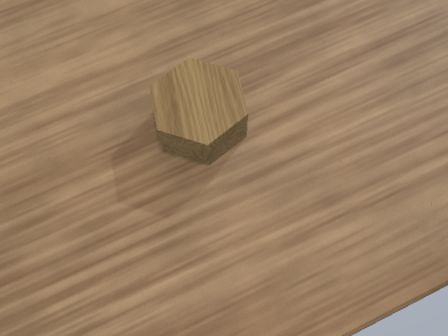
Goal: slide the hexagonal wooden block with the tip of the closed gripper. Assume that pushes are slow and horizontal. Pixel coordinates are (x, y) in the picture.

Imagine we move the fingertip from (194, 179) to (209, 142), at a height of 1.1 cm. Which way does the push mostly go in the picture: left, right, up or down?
up

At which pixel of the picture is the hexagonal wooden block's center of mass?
(199, 111)

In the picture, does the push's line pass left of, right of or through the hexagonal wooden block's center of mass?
Right of it

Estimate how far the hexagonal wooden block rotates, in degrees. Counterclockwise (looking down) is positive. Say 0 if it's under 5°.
14
